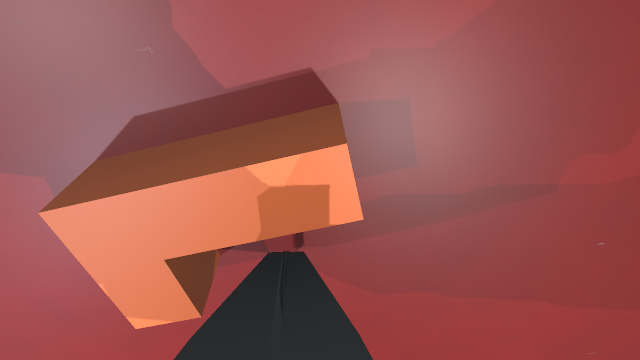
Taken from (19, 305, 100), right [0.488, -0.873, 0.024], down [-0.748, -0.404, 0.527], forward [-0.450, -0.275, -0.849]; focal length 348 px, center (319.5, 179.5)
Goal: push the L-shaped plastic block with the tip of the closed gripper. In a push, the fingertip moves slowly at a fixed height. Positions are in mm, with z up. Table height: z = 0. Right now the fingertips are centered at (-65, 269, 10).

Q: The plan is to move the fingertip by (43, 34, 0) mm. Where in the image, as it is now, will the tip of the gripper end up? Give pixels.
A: (245, 120)

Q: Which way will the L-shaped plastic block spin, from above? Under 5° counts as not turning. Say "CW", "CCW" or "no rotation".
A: CCW
